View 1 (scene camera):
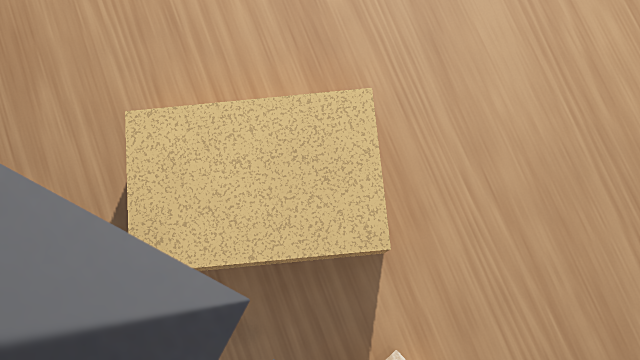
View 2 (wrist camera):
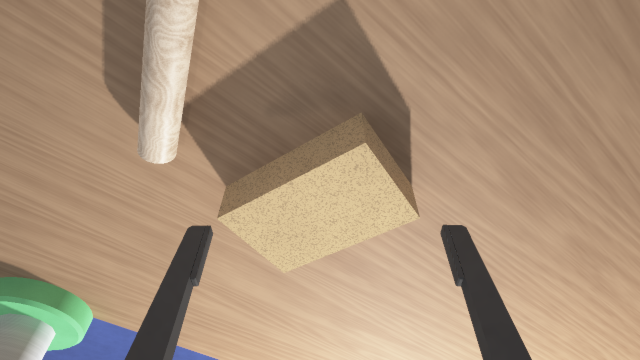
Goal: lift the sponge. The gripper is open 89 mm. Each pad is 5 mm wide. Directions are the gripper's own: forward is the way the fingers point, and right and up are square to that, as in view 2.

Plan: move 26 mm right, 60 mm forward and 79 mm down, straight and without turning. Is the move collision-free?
No.
